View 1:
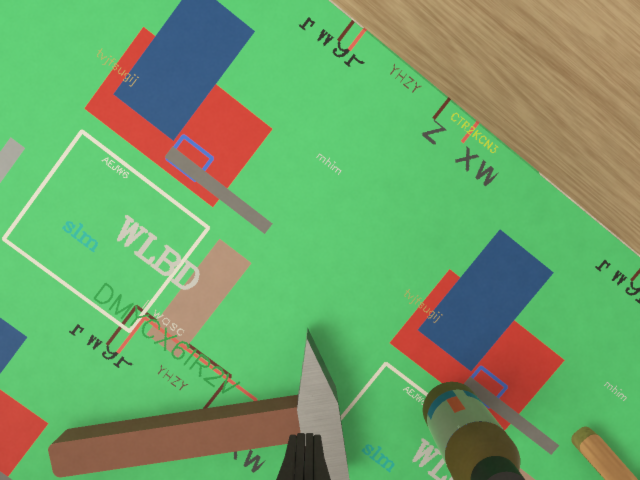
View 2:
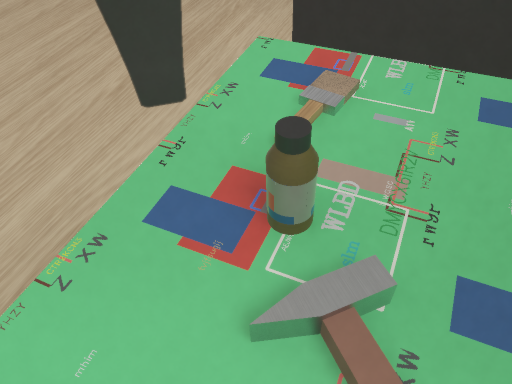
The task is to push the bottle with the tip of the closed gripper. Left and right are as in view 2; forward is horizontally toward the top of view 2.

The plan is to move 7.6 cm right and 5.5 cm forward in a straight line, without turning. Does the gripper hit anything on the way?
No
